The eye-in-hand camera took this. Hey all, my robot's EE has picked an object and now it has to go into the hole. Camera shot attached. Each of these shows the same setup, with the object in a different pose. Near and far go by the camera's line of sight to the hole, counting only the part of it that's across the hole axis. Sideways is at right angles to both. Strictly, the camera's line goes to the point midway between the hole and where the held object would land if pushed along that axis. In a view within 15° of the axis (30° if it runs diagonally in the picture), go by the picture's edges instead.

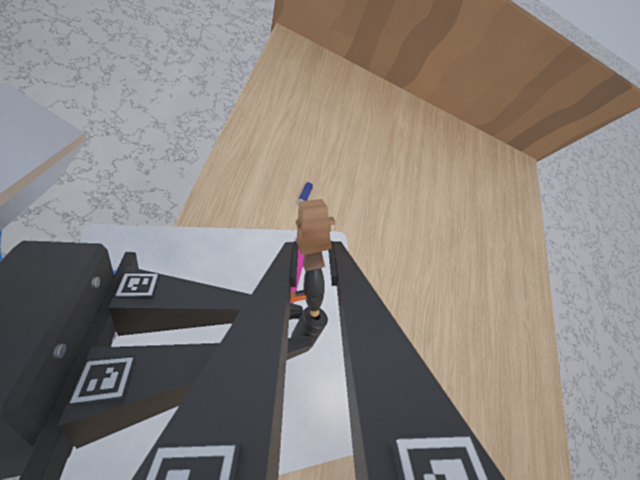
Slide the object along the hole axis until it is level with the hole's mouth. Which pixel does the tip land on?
(313, 315)
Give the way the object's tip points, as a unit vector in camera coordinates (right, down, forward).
[0.00, 0.81, 0.58]

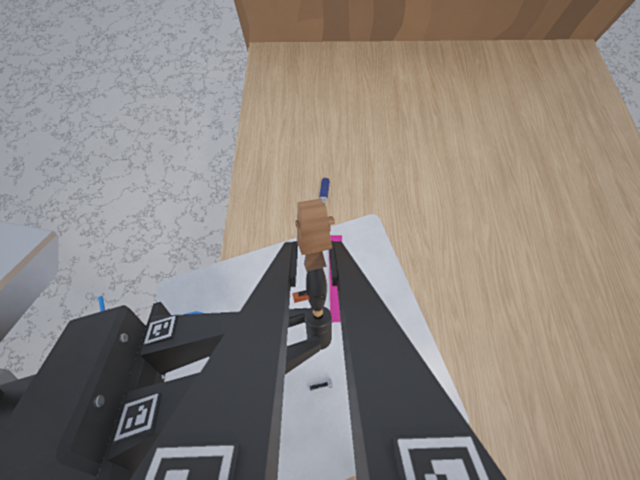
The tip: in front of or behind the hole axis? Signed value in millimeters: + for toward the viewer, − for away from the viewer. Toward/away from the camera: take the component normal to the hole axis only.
0
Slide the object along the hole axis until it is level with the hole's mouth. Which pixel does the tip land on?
(318, 315)
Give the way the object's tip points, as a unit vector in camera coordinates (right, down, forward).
[0.03, 0.81, 0.58]

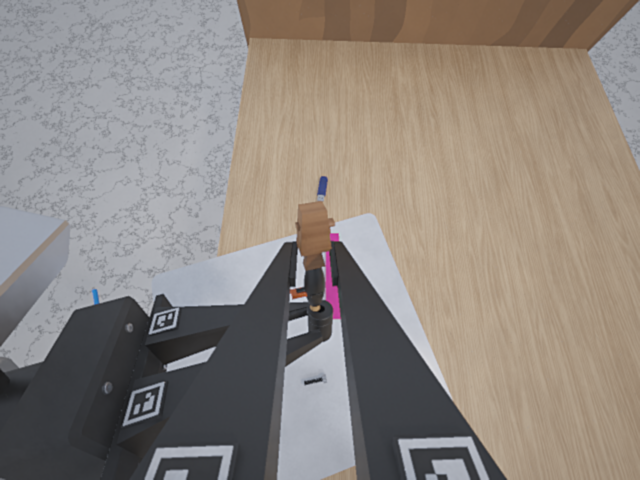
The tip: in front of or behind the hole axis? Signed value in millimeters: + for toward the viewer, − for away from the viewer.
+1
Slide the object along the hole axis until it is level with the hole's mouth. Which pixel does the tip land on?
(315, 310)
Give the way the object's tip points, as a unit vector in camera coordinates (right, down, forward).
[0.00, 0.76, 0.65]

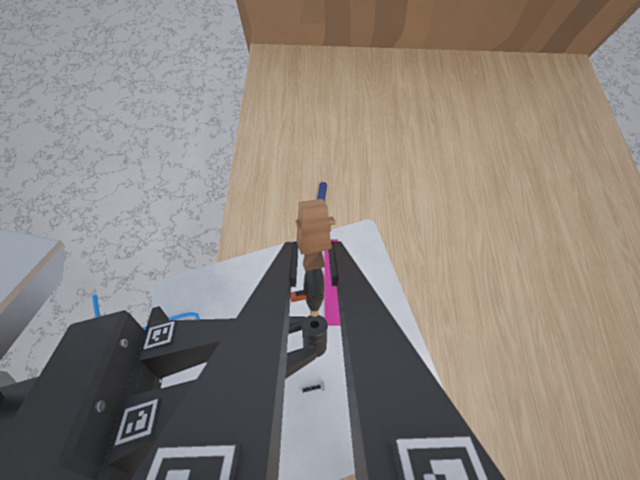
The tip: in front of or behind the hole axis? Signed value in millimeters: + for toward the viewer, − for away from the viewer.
0
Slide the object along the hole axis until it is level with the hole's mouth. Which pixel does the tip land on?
(314, 324)
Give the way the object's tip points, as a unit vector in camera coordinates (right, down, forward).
[0.00, 0.81, 0.58]

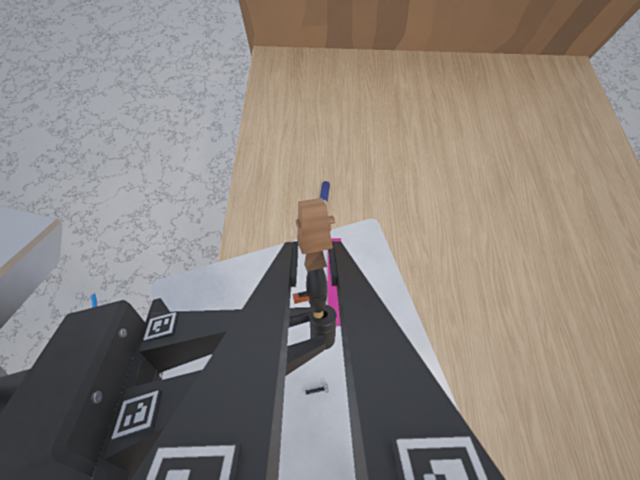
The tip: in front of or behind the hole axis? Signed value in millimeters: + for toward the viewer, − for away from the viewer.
0
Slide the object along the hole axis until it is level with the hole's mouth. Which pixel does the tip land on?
(318, 314)
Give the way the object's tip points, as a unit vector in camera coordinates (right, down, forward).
[0.03, 0.83, 0.56]

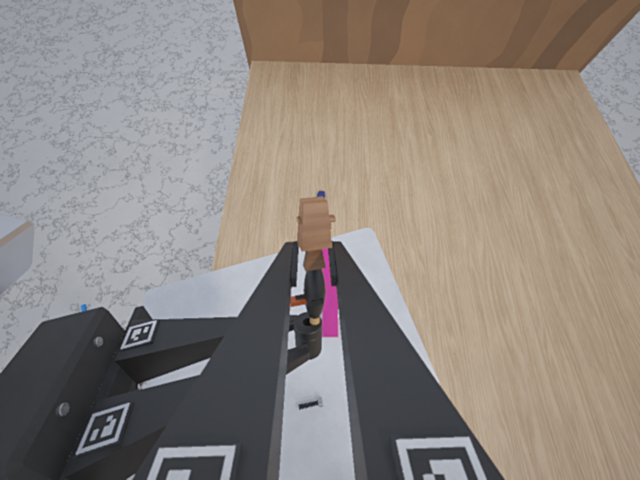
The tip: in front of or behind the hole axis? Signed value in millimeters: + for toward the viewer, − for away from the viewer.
0
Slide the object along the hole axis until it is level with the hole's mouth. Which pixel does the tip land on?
(314, 321)
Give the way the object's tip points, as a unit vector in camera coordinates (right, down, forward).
[0.00, 0.89, 0.46]

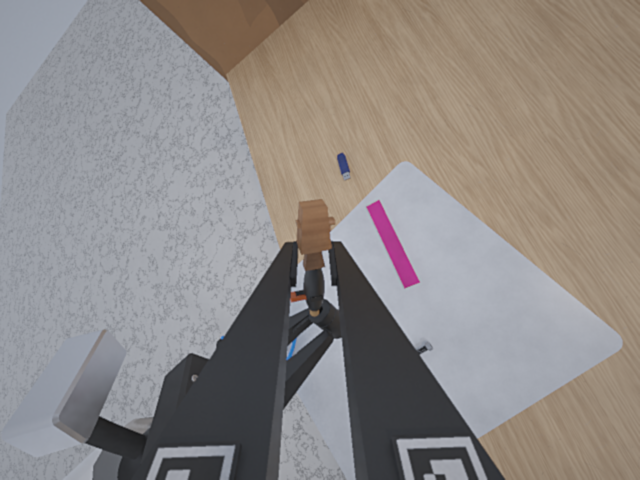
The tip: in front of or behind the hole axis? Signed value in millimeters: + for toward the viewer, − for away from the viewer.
+3
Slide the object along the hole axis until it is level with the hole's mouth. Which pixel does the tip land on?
(318, 316)
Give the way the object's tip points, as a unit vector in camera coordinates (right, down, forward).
[0.00, 0.81, 0.58]

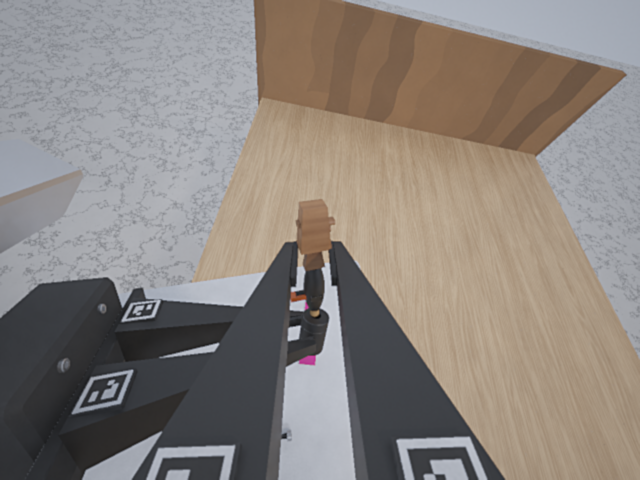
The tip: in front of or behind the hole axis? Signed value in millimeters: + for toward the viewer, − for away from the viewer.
-1
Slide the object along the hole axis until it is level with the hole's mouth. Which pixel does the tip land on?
(314, 313)
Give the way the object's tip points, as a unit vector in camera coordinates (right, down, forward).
[0.00, 0.81, 0.58]
